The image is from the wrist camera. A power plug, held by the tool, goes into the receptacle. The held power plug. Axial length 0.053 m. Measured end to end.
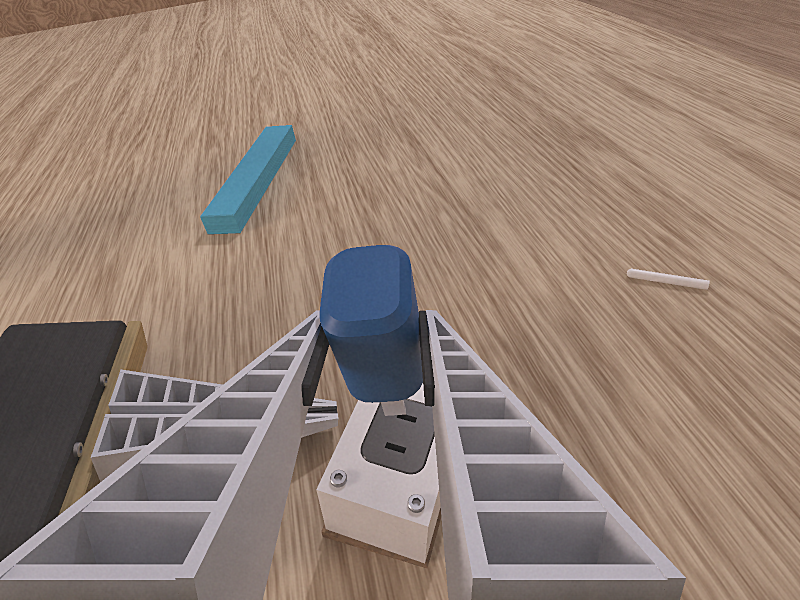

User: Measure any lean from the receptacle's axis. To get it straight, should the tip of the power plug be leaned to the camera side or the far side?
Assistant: Lean it 7° to the camera side.

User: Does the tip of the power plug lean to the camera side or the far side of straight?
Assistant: It leans to the far side, by 7°.

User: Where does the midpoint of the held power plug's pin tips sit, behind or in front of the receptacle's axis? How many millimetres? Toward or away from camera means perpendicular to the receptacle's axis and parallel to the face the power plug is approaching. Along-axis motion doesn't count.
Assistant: in front, 5 mm

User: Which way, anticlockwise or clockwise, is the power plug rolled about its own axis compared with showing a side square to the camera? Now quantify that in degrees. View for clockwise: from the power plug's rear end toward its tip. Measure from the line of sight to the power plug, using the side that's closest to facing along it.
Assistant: clockwise, 14 degrees

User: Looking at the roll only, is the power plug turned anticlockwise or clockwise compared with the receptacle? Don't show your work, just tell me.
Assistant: anticlockwise

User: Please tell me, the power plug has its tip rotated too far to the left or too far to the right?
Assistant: Too far to the right.

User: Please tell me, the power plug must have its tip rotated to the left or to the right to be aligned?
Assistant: To the left.

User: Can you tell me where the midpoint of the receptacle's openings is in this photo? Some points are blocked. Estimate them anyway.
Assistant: (401,432)

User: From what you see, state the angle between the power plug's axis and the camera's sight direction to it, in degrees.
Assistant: 30 degrees

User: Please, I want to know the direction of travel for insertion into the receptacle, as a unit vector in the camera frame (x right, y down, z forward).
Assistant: [0.00, 0.72, 0.69]

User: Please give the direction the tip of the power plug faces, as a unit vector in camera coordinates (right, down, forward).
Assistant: [0.13, 0.63, 0.76]

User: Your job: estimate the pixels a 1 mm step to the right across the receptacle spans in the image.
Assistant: 2.8

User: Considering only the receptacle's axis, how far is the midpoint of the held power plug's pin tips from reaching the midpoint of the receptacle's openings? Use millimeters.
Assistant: 29 mm

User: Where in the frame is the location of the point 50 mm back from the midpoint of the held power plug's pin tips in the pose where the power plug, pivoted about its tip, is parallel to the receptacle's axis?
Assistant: (394,269)

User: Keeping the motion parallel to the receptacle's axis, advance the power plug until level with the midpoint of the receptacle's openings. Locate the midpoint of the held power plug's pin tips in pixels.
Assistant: (396,444)
